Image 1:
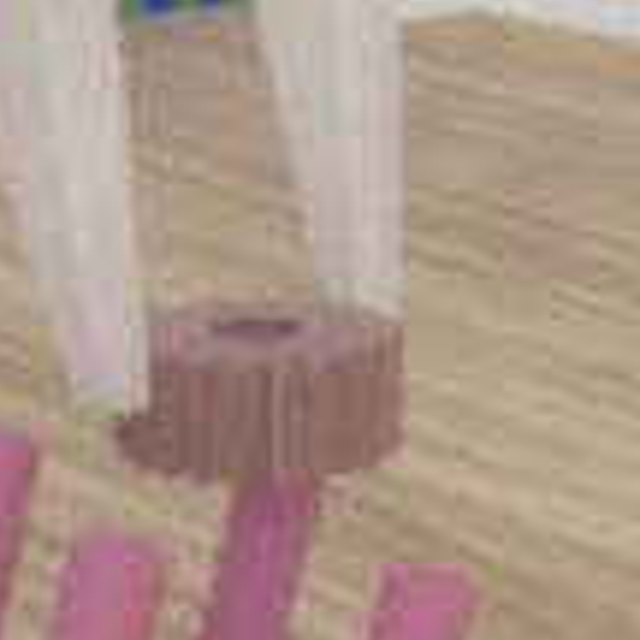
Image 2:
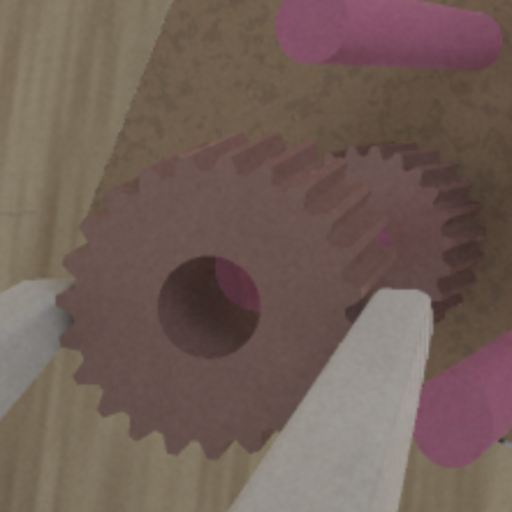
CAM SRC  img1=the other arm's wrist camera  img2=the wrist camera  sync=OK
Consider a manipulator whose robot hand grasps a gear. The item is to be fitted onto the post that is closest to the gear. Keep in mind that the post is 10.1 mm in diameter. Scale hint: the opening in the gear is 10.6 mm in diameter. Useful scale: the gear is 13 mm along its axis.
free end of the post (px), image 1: (283, 472)
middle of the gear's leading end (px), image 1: (258, 445)
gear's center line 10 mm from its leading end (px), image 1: (256, 356)
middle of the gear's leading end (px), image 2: (260, 266)
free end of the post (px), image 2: (205, 292)
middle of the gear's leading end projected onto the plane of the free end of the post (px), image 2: (285, 259)
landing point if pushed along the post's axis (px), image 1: (248, 486)

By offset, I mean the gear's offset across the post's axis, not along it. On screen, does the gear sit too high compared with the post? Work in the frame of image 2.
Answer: Yes

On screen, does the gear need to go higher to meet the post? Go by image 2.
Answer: No

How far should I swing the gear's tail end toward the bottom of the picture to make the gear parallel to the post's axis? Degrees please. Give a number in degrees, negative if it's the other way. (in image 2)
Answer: -11.6

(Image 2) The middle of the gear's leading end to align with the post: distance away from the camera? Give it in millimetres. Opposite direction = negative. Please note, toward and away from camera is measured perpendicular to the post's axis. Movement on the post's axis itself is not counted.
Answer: 11.3

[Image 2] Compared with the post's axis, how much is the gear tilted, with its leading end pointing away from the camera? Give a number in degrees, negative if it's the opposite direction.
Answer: 10.1

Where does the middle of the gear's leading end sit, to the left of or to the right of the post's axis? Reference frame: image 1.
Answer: left

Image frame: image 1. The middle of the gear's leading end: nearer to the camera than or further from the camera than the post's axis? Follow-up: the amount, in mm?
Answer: 10.9 mm nearer

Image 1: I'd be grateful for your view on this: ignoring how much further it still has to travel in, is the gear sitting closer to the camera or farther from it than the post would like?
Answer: closer
